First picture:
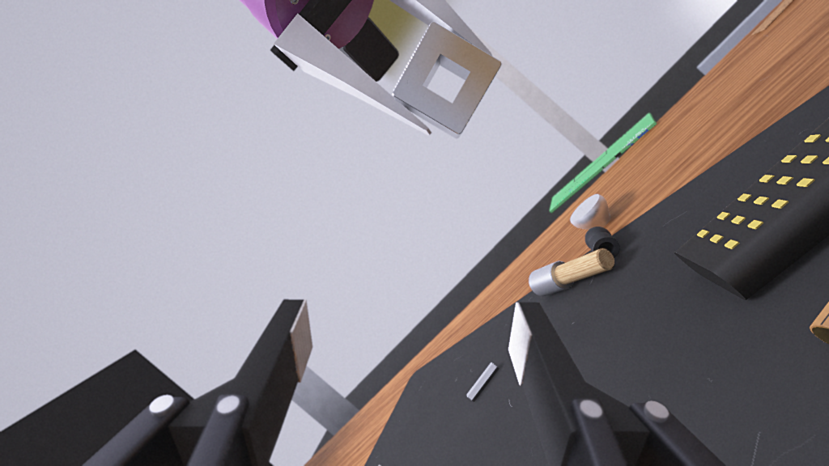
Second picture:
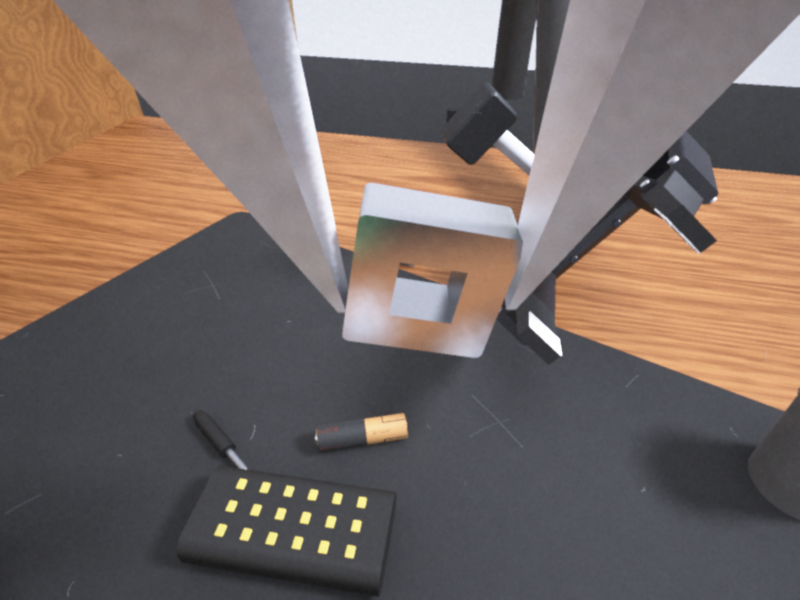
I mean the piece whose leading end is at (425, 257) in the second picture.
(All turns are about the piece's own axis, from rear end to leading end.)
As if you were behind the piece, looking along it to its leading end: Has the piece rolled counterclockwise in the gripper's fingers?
No
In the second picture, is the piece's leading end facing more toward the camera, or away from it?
Away
